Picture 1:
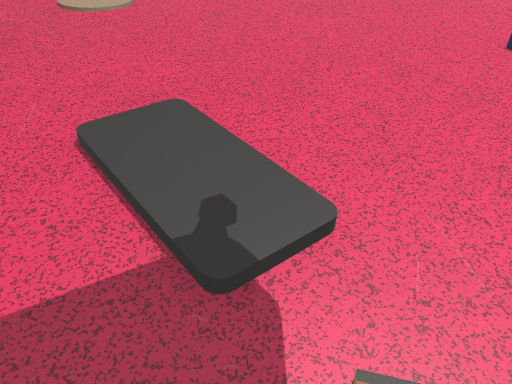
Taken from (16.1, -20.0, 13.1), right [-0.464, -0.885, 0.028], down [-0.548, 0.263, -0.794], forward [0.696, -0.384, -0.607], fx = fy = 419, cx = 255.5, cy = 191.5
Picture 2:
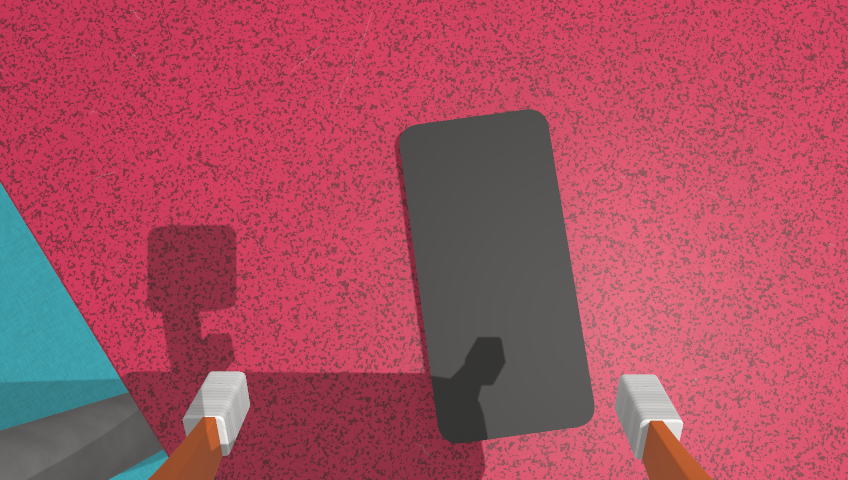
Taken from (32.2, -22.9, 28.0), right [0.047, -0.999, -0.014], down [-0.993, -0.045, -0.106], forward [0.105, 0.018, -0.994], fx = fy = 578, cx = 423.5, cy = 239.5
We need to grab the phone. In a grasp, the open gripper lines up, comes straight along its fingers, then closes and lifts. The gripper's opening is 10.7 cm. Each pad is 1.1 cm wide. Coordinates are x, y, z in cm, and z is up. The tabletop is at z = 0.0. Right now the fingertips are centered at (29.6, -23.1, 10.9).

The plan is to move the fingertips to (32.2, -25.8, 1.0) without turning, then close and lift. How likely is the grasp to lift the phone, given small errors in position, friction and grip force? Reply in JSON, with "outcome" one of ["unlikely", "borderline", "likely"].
{"outcome": "likely"}

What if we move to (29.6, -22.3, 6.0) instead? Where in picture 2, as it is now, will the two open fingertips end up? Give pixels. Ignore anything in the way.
(268, 369) and (554, 371)

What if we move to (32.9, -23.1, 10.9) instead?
(257, 276) and (617, 278)
